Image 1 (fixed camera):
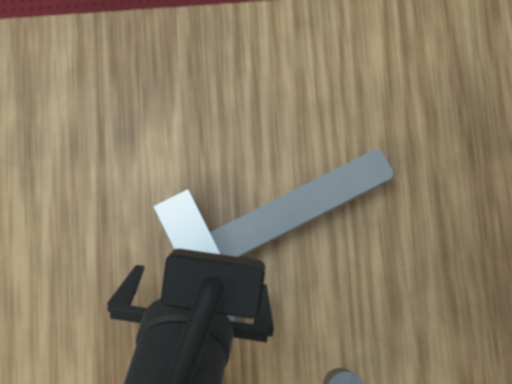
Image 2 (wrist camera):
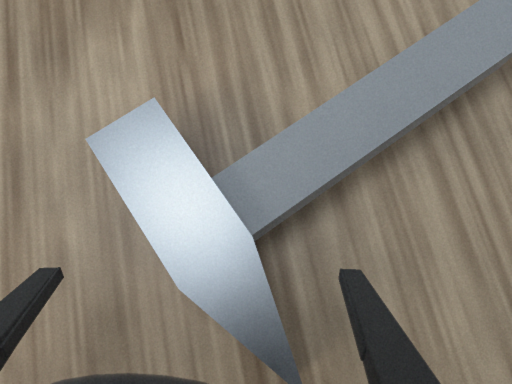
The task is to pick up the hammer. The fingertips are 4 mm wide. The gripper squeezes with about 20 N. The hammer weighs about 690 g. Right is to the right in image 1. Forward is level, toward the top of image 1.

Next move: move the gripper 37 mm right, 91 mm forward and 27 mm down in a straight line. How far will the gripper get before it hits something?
About 36 mm
